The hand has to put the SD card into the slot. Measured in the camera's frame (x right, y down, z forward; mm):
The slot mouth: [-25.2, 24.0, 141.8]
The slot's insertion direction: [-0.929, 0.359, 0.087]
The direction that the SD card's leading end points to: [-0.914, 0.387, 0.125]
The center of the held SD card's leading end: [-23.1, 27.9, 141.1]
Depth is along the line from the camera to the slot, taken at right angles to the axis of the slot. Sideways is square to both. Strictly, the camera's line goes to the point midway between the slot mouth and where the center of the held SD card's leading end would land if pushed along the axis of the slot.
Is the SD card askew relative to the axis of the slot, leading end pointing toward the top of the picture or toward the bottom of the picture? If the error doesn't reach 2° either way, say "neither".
neither

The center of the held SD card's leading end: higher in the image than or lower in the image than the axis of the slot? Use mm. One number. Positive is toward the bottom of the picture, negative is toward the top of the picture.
+4.4

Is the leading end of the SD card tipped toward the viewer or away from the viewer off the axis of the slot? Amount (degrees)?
Away, 2.4°
